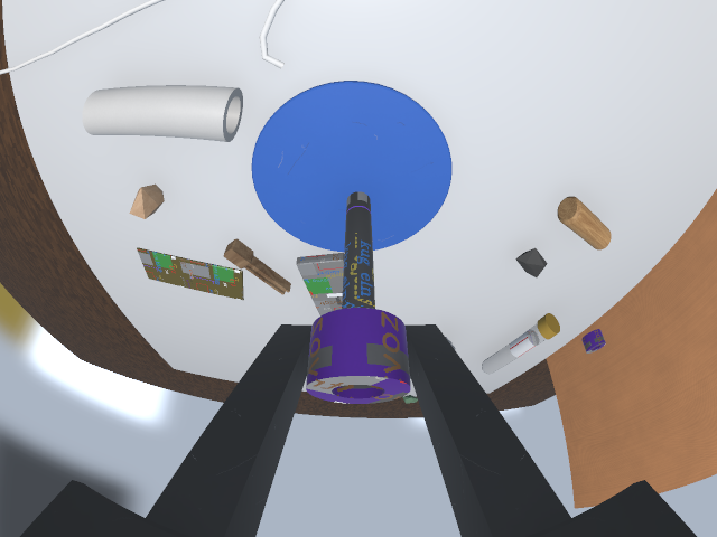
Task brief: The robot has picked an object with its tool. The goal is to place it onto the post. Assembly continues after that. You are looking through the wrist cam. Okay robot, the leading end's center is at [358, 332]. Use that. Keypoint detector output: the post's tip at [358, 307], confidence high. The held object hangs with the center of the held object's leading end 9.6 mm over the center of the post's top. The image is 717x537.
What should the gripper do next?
It's lined up and straight, so slide it straight on.
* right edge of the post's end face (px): [375, 307]
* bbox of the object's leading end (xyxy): [311, 306, 405, 350]
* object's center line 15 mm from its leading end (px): [358, 374]
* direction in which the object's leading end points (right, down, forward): [0.00, -0.76, 0.65]
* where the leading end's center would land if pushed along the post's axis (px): [358, 307]
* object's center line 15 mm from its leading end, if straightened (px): [358, 374]
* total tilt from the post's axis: 0°
